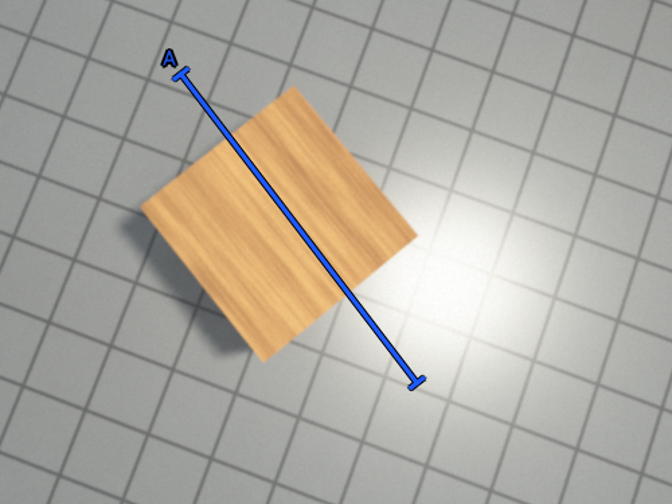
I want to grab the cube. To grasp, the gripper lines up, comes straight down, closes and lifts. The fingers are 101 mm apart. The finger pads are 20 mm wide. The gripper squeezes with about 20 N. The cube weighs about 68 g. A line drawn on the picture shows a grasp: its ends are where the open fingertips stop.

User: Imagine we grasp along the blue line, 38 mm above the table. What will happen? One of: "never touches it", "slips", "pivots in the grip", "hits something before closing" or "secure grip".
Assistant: secure grip
